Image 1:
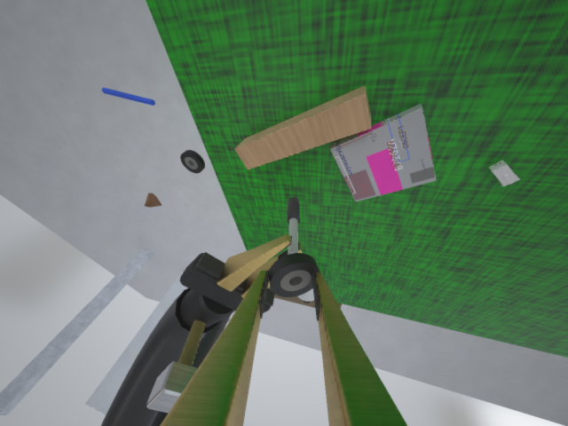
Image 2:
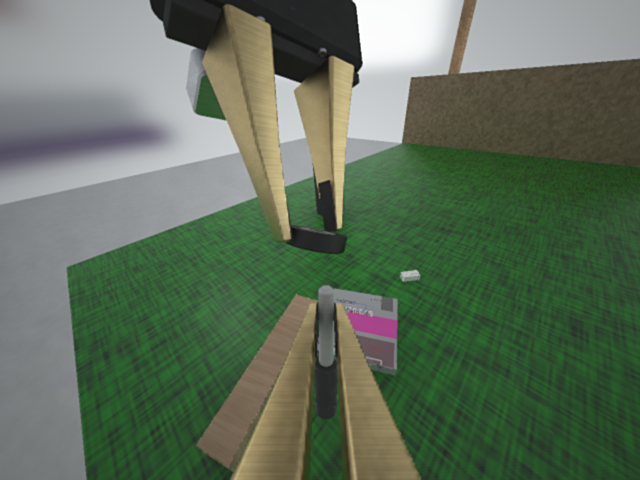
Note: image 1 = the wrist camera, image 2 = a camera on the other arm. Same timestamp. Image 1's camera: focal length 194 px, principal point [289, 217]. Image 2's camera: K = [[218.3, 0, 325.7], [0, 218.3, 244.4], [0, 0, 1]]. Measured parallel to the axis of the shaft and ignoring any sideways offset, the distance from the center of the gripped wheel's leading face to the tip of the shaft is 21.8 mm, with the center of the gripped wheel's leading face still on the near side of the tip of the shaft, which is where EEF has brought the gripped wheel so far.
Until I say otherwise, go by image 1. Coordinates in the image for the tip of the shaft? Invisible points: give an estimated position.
[293, 257]
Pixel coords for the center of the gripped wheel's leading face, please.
[292, 270]
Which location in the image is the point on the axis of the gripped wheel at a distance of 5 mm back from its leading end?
[294, 275]
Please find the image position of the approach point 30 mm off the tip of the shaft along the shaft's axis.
[292, 288]
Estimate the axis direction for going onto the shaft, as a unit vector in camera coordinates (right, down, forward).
[0.02, -0.56, 0.83]
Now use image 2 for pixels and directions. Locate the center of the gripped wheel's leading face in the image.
[314, 246]
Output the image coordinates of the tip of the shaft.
[326, 287]
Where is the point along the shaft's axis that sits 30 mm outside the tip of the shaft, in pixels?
[326, 235]
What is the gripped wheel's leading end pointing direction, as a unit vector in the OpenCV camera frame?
[-0.19, 0.97, 0.12]
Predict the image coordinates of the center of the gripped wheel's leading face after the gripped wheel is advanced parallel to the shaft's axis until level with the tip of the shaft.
[314, 281]
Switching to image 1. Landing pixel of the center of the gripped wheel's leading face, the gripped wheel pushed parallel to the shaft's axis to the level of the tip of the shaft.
[292, 248]
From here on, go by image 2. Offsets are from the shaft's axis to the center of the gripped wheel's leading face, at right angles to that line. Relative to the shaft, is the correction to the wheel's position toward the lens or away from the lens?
Toward the lens
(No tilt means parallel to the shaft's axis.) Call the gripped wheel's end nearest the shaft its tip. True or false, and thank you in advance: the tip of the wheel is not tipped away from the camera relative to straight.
True
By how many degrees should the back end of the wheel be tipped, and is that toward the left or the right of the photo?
11.4°, toward the left.
